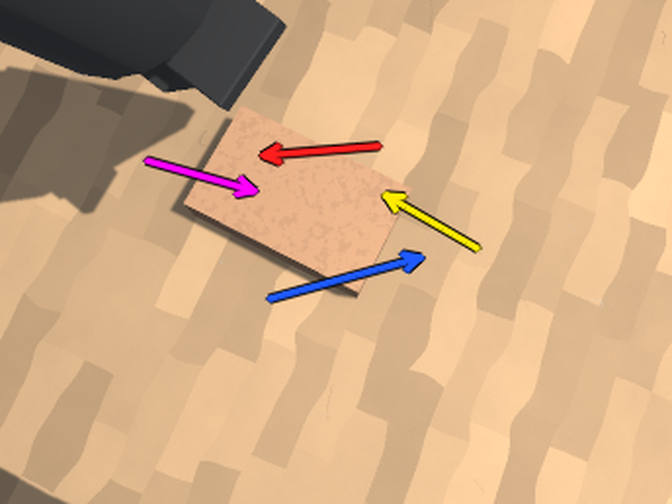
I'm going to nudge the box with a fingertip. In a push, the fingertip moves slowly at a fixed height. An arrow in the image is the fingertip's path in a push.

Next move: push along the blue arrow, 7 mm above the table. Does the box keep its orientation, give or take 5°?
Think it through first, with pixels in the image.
The push goes from (270, 298) to (420, 257).
In the image, it goes mostly right.
The center of mass is at (299, 202).
The push's line passes below the center of mass.
Pushing right, below the center of mass, turns it counterclockwise.
Answer: No.
